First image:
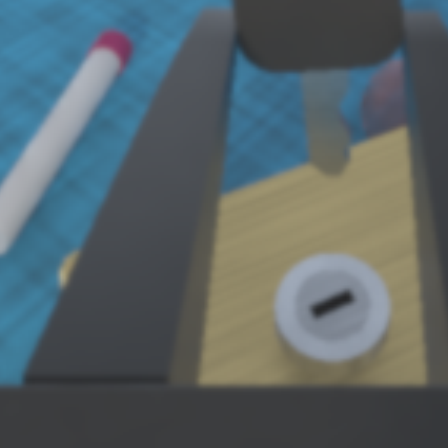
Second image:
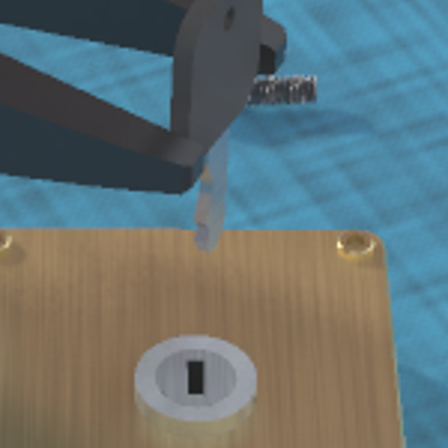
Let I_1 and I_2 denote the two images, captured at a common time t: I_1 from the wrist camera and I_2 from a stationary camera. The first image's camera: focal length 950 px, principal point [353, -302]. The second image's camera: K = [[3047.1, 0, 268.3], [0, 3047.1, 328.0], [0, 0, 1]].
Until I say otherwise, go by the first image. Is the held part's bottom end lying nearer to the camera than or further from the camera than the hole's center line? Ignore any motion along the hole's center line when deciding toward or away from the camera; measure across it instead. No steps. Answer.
Further
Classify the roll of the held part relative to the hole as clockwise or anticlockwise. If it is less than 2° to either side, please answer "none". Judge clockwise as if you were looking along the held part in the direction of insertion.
Clockwise
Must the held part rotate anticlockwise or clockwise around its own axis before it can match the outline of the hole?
Anticlockwise
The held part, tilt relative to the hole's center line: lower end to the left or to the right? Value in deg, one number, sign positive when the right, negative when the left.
+5
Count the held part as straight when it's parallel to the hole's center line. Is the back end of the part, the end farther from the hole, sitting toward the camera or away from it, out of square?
Toward the camera
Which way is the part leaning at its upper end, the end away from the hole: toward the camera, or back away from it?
Toward the camera
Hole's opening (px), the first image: [332, 304]
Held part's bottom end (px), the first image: [333, 170]
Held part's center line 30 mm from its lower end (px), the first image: [320, 24]
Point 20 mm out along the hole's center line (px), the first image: [335, 216]
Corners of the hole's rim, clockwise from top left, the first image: [308, 306], [349, 288], [356, 301], [315, 320]
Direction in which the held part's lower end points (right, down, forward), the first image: [0.06, 0.93, 0.36]
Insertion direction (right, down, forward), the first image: [-0.03, 0.94, 0.33]
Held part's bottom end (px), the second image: [207, 247]
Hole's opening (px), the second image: [196, 377]
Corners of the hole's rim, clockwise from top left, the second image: [187, 360], [203, 360], [204, 395], [188, 395]
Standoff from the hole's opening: 29.1 mm
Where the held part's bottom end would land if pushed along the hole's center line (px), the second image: [201, 377]
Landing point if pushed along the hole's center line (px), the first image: [329, 299]
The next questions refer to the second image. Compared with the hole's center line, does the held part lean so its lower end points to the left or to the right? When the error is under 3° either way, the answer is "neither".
neither
